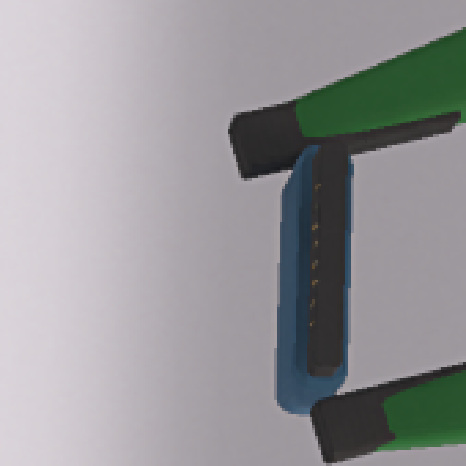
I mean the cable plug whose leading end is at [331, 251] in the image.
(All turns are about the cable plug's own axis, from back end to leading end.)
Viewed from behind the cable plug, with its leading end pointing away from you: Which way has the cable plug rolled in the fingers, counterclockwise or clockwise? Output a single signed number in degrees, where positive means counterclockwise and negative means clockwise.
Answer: +18
